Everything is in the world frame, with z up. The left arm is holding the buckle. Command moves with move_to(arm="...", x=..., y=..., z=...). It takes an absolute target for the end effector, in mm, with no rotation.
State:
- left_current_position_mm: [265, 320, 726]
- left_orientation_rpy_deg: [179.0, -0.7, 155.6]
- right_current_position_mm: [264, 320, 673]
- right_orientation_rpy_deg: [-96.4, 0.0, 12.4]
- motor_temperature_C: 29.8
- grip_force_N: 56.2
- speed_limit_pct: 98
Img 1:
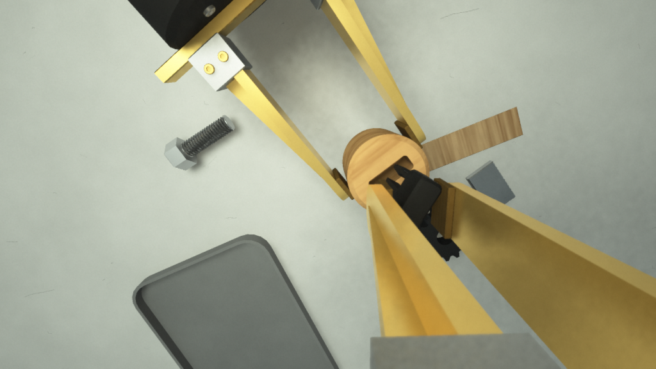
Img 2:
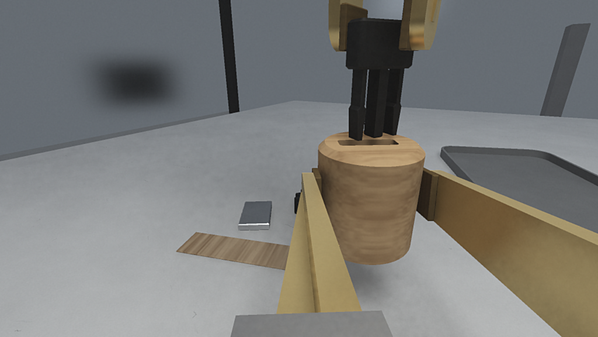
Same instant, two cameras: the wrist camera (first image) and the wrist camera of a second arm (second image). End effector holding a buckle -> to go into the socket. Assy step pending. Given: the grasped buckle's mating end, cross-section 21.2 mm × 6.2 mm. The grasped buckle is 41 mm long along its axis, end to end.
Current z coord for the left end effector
726
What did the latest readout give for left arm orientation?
[179.0, -0.7, 155.6]
